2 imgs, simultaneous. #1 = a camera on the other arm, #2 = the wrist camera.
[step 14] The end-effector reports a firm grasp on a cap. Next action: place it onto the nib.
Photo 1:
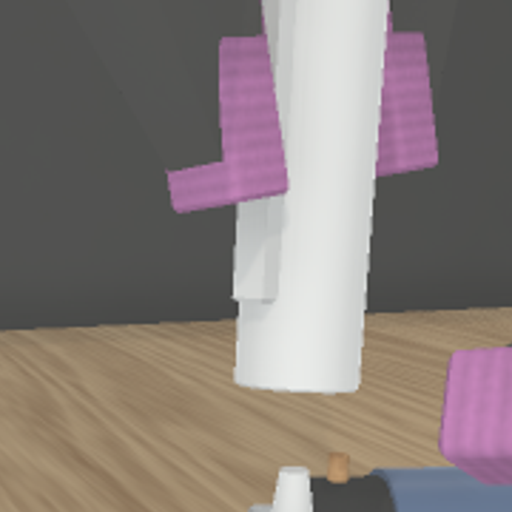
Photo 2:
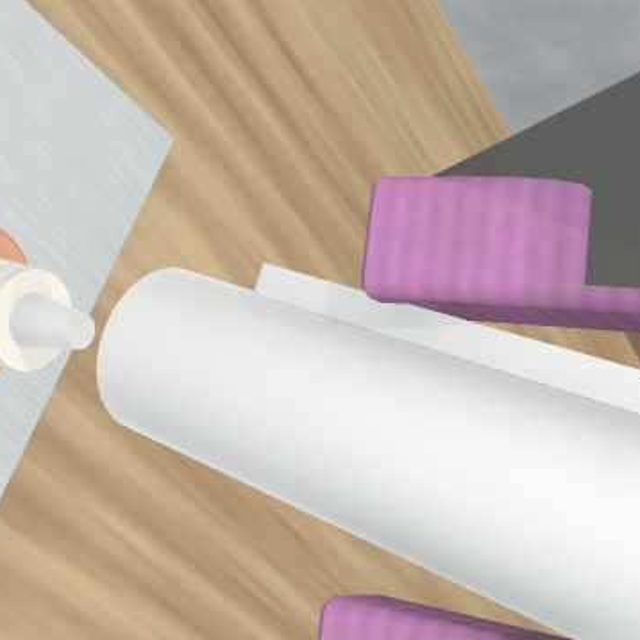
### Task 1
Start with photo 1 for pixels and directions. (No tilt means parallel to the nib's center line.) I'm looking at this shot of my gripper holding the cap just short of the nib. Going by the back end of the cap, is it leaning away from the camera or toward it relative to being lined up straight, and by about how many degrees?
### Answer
Away from the camera, 6.5°

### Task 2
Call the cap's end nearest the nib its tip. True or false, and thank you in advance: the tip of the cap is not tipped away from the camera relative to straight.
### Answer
True
